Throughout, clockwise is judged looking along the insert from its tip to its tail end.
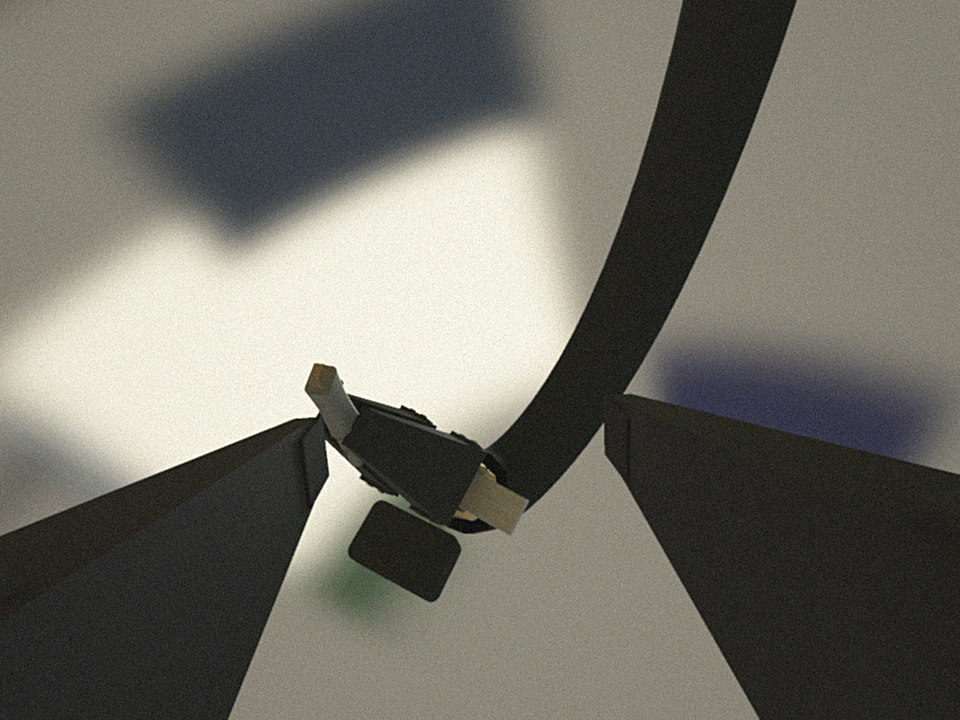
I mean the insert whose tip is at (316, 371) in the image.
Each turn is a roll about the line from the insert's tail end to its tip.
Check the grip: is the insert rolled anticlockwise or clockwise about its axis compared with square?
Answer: anticlockwise
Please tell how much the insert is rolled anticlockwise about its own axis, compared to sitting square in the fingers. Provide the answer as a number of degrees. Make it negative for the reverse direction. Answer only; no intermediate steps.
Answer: 22
